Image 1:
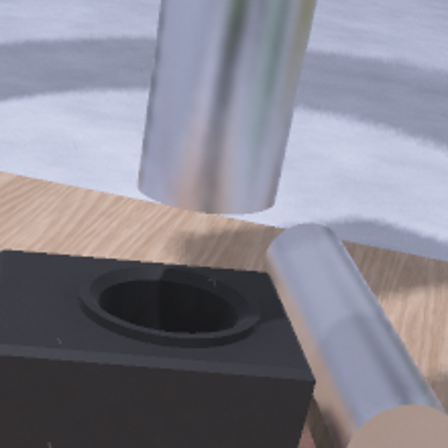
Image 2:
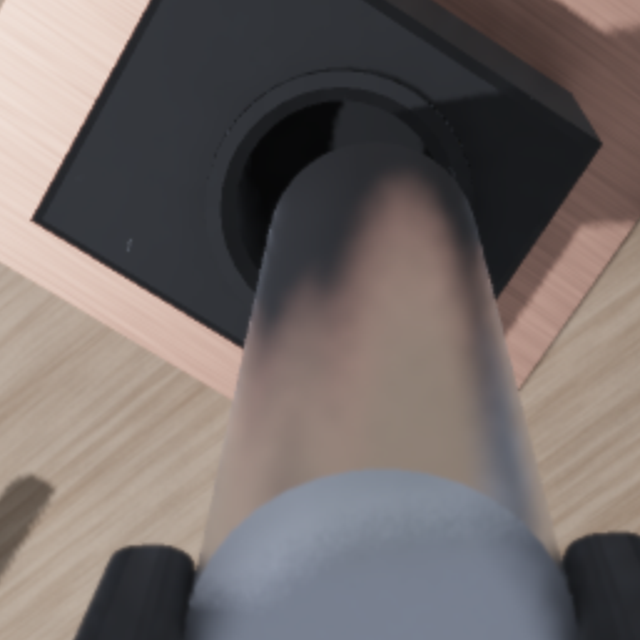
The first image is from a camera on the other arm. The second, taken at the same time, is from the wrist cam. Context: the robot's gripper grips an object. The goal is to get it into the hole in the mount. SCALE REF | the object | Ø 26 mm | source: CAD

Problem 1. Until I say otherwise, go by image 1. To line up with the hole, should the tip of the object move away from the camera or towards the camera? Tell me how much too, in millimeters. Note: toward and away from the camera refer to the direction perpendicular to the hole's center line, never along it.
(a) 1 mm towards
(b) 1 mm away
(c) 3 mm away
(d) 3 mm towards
d
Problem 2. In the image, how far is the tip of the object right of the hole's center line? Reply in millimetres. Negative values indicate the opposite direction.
+3
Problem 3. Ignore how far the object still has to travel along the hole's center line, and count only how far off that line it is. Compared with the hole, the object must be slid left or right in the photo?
Left
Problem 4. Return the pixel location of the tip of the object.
[205, 191]
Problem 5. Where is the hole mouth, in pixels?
[169, 298]
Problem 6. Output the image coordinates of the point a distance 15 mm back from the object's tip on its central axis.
[220, 107]
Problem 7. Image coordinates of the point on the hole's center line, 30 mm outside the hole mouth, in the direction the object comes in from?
[195, 141]
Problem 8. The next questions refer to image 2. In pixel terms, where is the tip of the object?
[372, 250]
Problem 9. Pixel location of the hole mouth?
[339, 211]
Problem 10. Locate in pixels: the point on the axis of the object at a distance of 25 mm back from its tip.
[373, 300]
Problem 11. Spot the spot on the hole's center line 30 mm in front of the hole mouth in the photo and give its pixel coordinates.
[336, 267]
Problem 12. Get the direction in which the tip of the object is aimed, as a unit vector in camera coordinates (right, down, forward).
[0.05, -0.44, 0.89]
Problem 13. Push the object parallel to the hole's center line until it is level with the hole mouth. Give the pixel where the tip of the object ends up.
[371, 212]
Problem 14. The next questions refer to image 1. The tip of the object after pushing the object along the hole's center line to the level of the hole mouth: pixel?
[187, 295]
